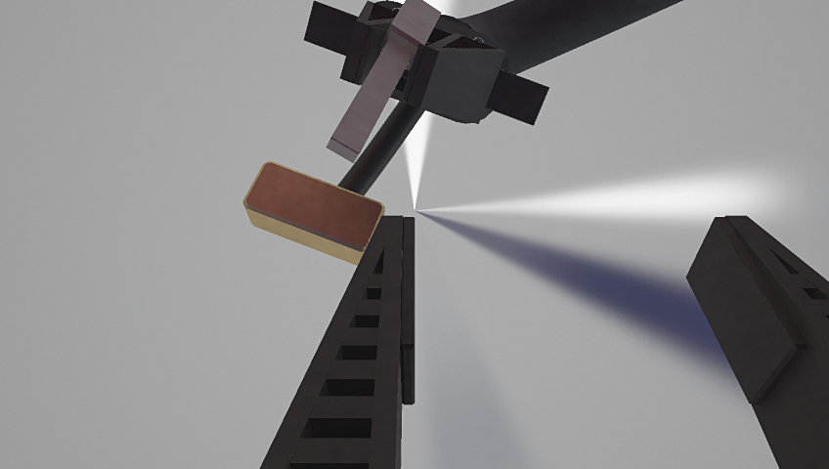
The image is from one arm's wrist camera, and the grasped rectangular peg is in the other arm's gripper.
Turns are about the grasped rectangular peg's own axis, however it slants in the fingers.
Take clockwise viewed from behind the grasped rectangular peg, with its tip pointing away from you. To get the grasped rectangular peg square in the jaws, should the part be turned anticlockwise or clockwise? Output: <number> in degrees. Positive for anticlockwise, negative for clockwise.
-15

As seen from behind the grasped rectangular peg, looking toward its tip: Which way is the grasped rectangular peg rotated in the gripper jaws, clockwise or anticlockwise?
Anticlockwise

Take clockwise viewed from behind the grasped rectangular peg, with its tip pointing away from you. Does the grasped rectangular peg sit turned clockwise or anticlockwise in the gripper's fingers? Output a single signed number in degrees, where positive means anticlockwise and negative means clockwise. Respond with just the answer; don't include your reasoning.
15
